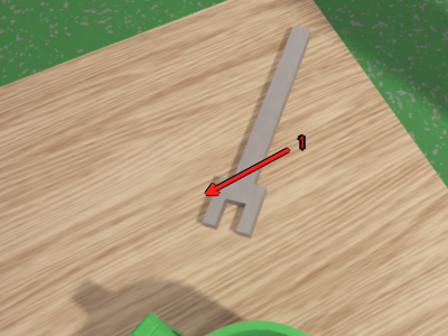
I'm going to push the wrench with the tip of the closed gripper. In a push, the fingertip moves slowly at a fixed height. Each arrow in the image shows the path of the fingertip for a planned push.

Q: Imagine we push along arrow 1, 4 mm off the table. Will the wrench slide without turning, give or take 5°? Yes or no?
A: No
